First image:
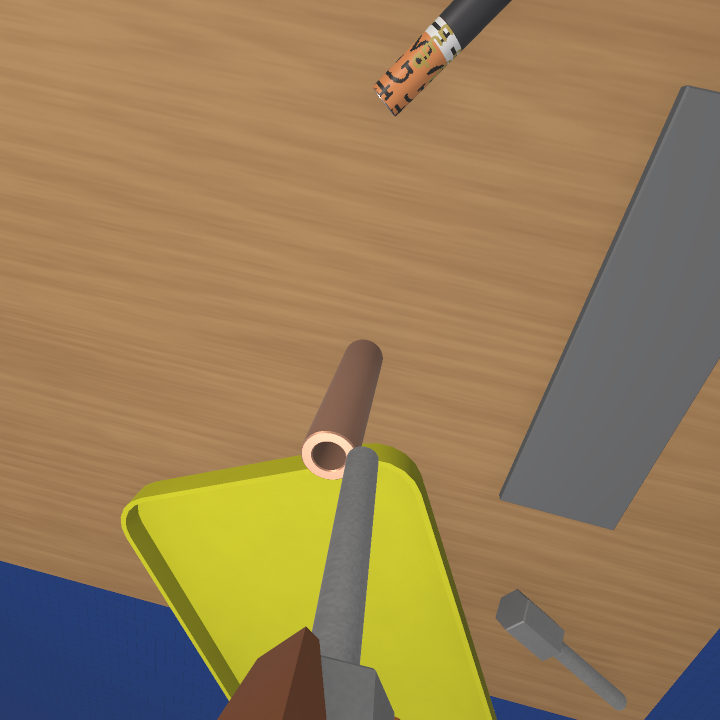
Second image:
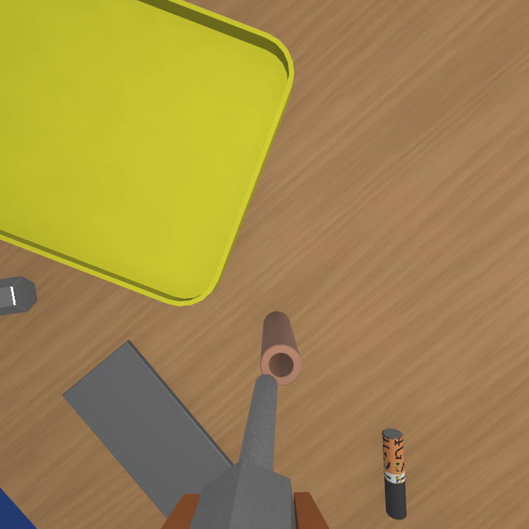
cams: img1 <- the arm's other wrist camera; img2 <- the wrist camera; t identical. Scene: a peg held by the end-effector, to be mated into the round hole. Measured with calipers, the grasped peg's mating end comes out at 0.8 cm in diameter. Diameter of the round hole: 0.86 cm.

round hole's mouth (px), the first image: [328, 456]
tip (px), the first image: [362, 459]
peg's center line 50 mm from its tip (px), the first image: [331, 673]
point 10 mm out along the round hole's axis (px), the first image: [319, 482]
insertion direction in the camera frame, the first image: [0.14, -0.39, 0.91]
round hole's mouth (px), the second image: [280, 365]
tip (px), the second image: [266, 385]
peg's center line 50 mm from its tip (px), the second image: [251, 494]
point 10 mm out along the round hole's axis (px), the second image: [282, 376]
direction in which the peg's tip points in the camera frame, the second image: [0.06, -0.06, 1.00]
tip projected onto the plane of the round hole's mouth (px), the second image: [266, 384]
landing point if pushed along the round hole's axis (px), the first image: [362, 458]
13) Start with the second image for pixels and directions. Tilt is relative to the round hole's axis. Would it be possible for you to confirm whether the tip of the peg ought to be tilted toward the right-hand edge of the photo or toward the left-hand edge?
It ought to be tilted toward the left-hand edge.
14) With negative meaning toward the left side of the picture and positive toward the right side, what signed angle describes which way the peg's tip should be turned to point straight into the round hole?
-3°
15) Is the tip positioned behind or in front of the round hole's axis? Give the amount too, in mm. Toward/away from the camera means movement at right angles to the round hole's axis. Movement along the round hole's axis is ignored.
behind, 6.8 mm
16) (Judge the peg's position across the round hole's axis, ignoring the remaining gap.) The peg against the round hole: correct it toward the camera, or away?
toward the camera
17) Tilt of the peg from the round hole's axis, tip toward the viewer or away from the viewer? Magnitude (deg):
toward, 1°
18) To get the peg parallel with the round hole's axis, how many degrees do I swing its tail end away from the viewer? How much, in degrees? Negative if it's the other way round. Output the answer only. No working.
-1
